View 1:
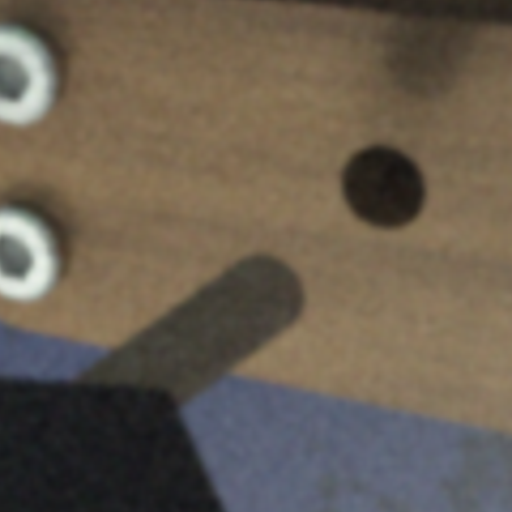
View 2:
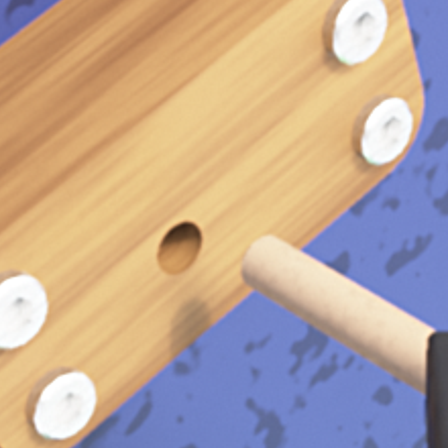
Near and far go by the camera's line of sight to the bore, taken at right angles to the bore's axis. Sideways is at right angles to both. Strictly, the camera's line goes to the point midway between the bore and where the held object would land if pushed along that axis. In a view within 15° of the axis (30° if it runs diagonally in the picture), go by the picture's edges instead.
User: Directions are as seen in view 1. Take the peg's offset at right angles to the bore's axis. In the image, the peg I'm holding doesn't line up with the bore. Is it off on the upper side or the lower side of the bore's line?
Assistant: lower
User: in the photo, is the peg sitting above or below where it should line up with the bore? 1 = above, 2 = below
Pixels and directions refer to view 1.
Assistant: 2
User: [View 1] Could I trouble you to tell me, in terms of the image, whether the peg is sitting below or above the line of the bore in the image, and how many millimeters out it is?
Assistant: Below, 0.8 mm
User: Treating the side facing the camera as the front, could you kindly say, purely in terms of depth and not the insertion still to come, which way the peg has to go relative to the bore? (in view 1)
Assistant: Toward the front
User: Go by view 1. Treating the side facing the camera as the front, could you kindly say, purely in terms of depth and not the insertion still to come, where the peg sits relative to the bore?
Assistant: Behind it
